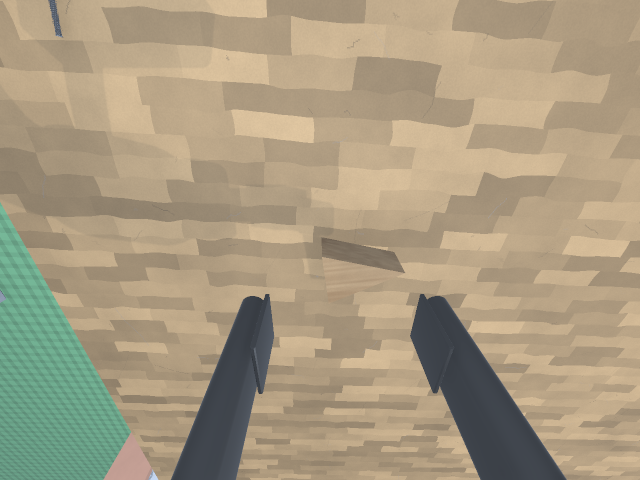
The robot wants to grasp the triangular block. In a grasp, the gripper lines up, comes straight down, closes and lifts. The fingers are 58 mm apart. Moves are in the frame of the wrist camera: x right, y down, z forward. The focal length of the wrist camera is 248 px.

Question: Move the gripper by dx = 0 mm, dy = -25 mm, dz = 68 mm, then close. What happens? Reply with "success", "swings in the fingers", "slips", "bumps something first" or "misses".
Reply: bumps something first

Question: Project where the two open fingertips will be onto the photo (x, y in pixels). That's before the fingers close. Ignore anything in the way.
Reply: (290, 248) and (376, 249)
